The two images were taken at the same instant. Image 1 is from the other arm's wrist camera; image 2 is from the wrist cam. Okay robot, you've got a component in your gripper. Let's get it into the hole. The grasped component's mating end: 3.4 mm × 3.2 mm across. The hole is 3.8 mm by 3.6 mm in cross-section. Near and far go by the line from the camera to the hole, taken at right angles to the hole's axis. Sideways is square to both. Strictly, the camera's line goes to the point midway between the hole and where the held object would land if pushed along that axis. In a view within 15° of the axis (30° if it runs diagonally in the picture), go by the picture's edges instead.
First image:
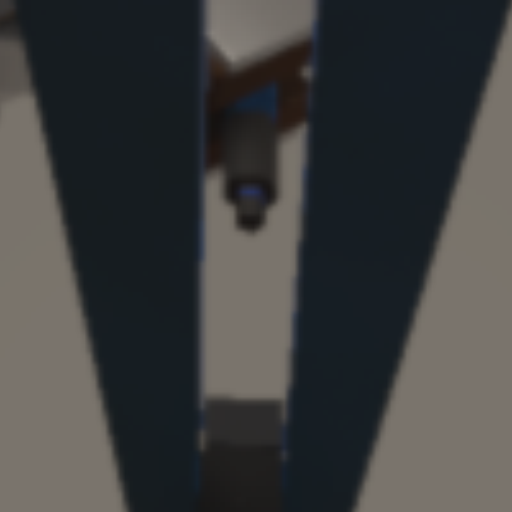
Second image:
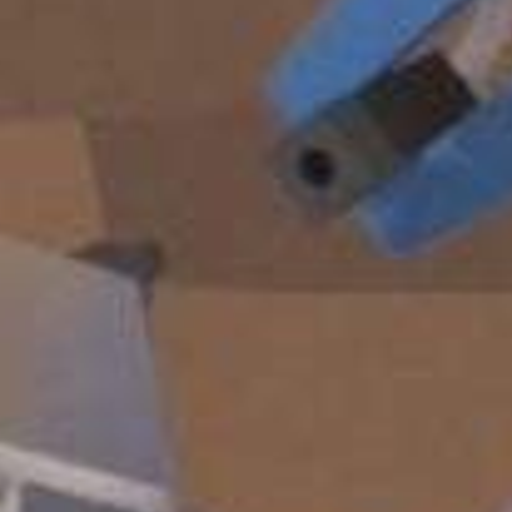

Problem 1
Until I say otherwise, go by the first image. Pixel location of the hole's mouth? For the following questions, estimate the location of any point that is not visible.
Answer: (243, 422)
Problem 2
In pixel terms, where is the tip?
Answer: (250, 224)
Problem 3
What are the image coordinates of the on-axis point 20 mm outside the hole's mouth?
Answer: (249, 278)
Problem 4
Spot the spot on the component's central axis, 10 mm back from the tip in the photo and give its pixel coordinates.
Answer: (250, 162)
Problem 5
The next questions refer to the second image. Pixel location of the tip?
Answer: (152, 257)
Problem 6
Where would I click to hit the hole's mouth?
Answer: (316, 168)
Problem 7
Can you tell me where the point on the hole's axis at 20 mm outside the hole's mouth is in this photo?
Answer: (194, 234)
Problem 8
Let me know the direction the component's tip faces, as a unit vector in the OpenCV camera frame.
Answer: [0.65, -0.34, 0.68]
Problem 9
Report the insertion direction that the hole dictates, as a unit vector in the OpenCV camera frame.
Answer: [0.66, -0.30, 0.69]
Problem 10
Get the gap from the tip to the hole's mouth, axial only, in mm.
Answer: 27.4
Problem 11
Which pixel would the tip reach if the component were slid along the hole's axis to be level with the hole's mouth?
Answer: (324, 164)
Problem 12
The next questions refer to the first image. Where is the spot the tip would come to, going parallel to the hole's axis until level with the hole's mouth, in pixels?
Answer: (241, 416)
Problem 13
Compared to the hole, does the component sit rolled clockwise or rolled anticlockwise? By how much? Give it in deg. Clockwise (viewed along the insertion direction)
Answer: Can't tell exactly from this view: somewhere between 6 degrees anticlockwise and 42 degrees anticlockwise. A closer look or another angle would help.
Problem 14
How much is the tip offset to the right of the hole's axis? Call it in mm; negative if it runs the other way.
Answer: -0.2
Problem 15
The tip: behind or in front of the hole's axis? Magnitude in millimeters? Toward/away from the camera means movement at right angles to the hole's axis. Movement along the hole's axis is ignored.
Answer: 1.0 mm in front
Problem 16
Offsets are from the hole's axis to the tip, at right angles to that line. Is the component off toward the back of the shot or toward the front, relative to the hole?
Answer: Toward the front
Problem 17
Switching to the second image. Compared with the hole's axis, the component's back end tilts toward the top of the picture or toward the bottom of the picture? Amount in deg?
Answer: Hard to tell from this view: probably between 5 degrees up and 41 degrees down. I'd look again from closer, or from another side.
